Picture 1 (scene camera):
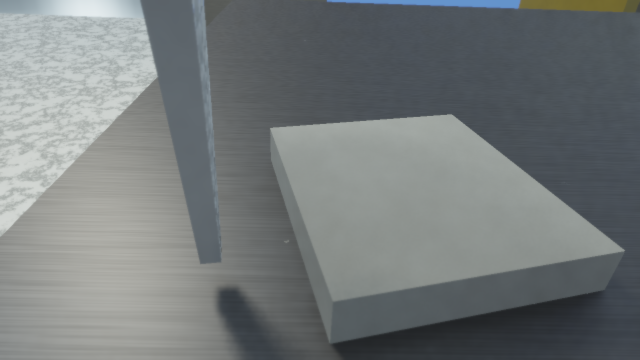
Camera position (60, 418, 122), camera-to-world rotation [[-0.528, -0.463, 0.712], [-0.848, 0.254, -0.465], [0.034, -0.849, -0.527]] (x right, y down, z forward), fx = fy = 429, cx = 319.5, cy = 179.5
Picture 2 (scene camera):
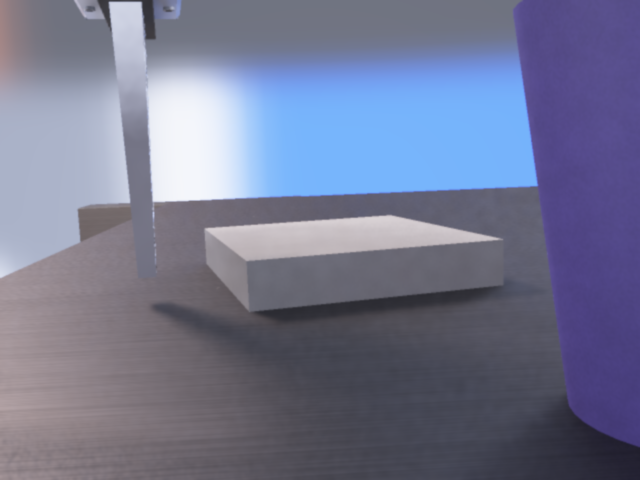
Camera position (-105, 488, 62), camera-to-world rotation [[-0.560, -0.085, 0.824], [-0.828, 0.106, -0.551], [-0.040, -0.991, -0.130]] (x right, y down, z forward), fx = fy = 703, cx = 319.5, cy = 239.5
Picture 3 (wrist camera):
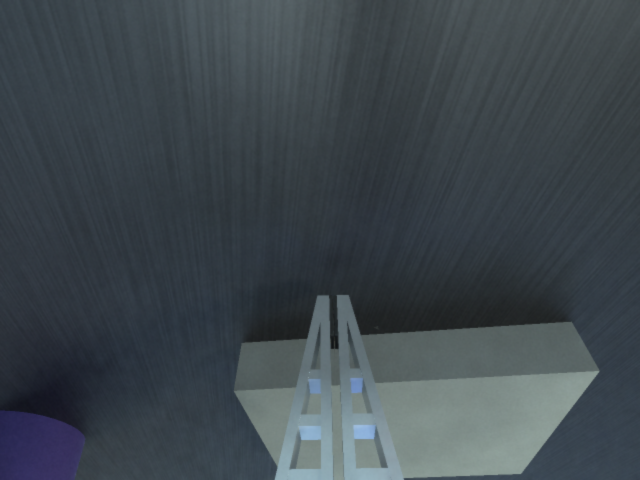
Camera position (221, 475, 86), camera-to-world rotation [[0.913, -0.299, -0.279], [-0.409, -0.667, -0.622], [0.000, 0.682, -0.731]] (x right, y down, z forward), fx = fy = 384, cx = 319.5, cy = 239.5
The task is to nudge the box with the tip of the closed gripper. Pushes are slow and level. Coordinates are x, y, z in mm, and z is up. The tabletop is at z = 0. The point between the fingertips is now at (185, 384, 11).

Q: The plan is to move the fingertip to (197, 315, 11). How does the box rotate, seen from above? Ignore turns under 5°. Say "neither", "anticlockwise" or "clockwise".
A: clockwise

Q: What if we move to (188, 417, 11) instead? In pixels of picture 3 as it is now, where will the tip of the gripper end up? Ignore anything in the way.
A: (294, 227)
